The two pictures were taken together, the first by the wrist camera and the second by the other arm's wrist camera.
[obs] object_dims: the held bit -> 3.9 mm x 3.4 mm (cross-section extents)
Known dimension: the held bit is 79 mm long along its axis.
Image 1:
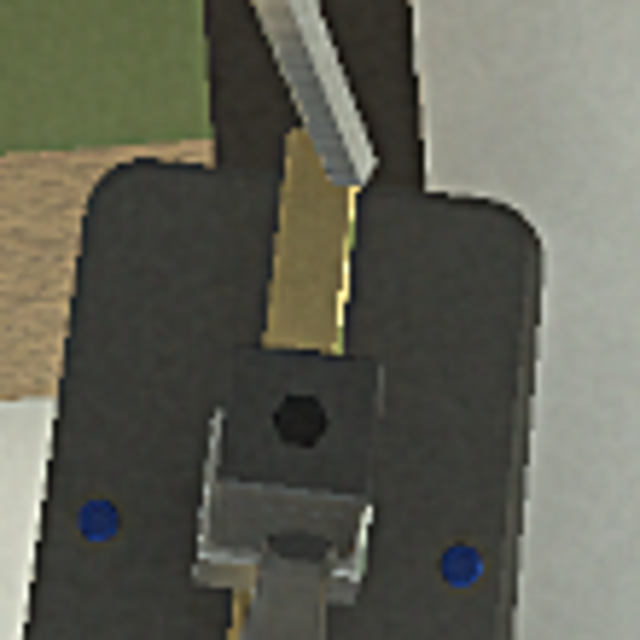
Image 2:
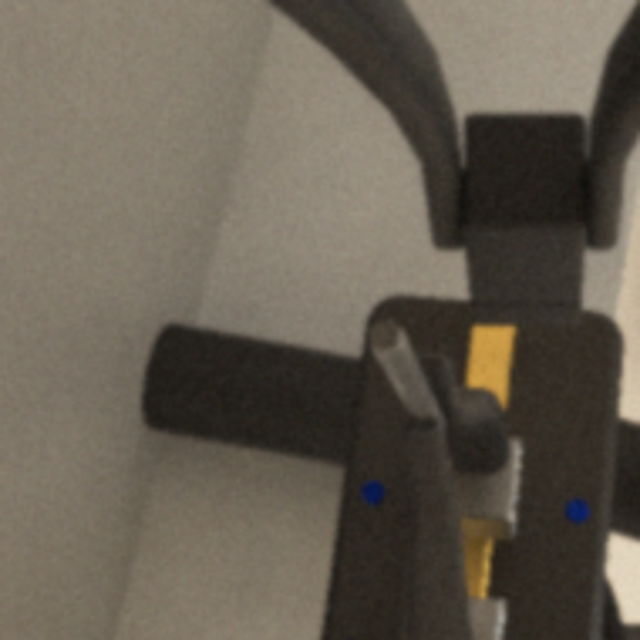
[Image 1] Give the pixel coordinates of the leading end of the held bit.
[349, 165]

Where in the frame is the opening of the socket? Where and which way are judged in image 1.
[300, 420]

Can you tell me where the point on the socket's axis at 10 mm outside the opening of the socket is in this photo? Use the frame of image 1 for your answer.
[306, 388]

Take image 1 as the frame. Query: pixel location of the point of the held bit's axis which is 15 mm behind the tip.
[319, 90]

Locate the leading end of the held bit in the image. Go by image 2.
[386, 336]

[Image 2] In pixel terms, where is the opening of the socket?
[526, 275]

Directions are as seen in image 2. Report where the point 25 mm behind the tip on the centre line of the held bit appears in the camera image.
[404, 372]

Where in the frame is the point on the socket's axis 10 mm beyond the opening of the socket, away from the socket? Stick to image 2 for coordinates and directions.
[527, 311]

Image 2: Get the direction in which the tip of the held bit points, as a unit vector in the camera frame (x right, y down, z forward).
[0.00, -0.20, -0.98]

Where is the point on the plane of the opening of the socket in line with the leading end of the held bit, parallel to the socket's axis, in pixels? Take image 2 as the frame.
[373, 286]

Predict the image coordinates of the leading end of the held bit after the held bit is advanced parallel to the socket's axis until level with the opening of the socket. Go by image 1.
[338, 224]

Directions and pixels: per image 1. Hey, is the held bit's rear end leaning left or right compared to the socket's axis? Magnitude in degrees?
11° left

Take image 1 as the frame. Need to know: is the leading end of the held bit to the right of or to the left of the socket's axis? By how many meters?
0.000 m

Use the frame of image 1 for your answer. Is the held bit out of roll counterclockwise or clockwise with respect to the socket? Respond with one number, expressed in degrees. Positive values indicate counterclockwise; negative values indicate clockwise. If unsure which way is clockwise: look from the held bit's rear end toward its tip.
5

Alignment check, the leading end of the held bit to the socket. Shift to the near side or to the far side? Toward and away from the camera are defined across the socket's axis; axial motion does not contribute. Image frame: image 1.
near side

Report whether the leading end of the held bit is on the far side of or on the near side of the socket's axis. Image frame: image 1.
far side
